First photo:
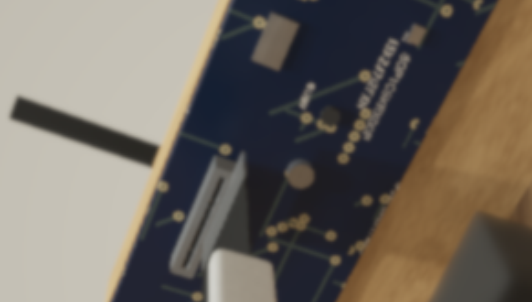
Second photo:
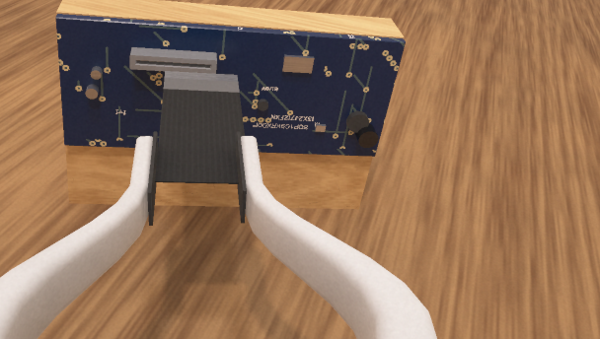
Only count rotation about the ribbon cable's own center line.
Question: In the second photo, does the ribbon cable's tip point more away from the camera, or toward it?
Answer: away

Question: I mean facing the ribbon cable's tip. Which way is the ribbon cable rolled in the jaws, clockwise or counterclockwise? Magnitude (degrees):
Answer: 3 degrees counterclockwise

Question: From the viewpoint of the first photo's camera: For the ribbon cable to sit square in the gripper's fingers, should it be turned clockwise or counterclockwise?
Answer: counterclockwise

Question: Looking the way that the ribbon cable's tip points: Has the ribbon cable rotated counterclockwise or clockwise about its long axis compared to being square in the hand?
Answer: clockwise

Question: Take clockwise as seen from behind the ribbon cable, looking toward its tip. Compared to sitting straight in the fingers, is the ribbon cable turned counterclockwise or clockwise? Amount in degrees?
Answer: 3 degrees clockwise
